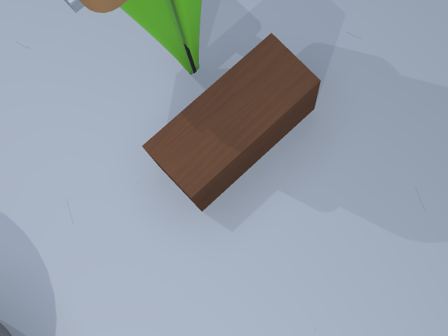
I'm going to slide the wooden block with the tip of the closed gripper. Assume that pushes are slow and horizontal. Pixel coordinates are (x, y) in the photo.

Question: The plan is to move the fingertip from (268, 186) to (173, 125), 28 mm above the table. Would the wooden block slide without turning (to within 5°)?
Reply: No

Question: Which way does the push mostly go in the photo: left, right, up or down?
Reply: left
